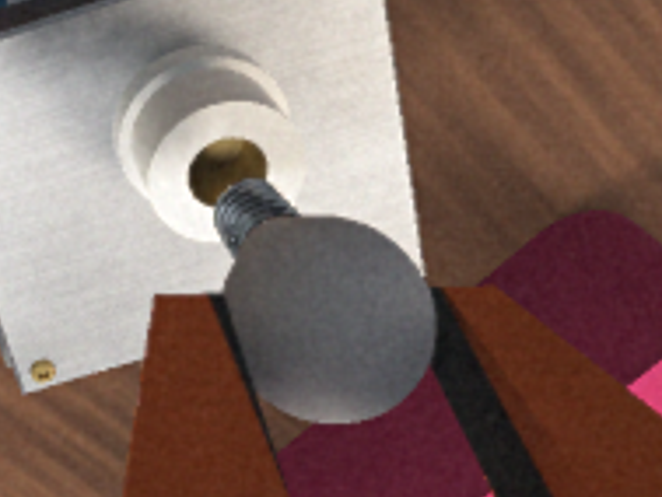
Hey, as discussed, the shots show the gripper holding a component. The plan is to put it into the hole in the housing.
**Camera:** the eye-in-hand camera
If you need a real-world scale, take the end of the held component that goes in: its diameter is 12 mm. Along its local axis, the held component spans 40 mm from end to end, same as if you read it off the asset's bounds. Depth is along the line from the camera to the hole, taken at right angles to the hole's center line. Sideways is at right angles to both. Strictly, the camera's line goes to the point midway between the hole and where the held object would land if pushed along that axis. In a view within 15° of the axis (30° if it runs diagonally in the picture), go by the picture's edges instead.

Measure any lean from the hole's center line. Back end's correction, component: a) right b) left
b

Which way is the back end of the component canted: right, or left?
It's canted right.
